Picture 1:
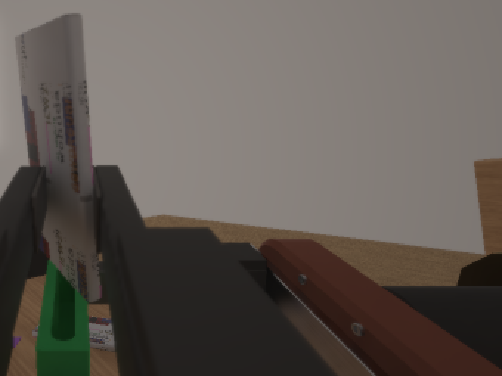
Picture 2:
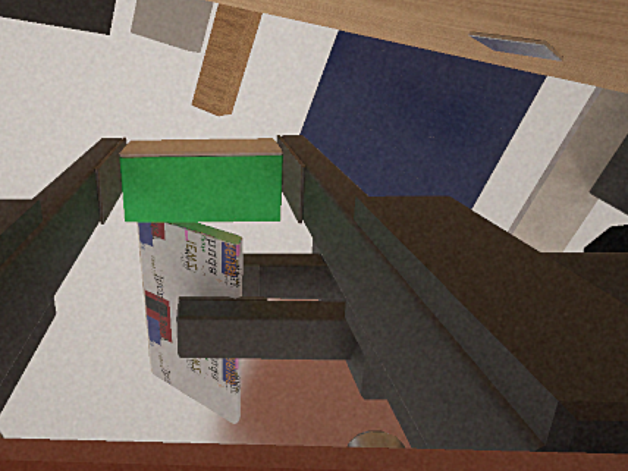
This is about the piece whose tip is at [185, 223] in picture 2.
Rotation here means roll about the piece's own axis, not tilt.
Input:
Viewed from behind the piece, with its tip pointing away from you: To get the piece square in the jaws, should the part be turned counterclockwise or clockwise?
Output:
clockwise
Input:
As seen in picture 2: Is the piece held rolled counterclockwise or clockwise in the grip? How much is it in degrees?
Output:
clockwise, 28.1 degrees
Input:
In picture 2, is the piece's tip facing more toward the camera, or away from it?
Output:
toward
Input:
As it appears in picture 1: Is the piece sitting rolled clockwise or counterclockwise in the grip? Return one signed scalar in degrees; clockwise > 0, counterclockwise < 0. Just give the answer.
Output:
-28.1
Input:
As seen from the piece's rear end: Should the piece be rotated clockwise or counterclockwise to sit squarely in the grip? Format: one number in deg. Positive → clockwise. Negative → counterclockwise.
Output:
28.1
